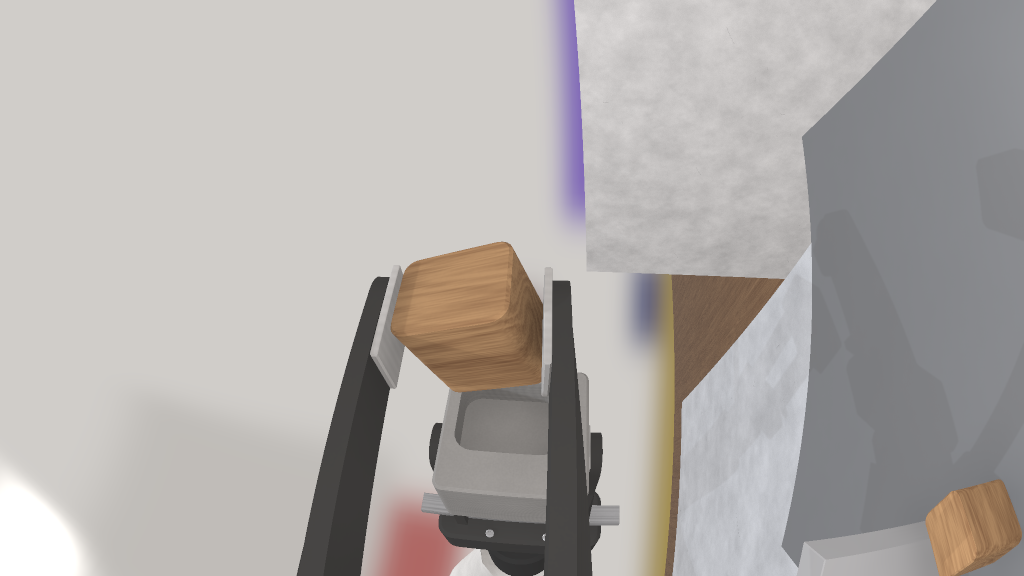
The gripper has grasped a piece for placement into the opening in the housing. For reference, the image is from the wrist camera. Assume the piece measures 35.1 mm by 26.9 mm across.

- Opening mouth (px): (508,415)
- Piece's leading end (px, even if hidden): (500,352)
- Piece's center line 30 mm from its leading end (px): (460,300)
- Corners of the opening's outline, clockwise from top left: (464,378), (561,384), (559,456), (451,448)
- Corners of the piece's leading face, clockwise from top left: (459,328), (549,313), (548,381), (450,392)
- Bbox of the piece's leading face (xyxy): [450, 313, 549, 392]
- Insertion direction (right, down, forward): [0.02, 0.70, 0.72]
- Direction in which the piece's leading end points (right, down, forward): [0.35, 0.59, 0.73]

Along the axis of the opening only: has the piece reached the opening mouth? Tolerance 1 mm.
No
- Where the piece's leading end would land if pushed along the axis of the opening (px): (503,403)

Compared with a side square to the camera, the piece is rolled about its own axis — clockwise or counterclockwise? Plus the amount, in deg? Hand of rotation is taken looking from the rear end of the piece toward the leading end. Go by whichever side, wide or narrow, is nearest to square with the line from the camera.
Clockwise, 36°

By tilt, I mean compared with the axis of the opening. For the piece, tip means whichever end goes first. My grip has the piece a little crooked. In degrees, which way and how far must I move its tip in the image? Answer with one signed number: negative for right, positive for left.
20°

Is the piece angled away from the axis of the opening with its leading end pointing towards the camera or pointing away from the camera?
Away

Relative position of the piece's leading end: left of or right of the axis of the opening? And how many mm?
Left, 1.6 mm

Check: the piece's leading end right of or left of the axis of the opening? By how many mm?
Left, 1.6 mm

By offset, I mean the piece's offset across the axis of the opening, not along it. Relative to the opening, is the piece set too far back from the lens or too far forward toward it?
Too far back from the lens, 5.5 mm.

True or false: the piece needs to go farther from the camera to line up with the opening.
False
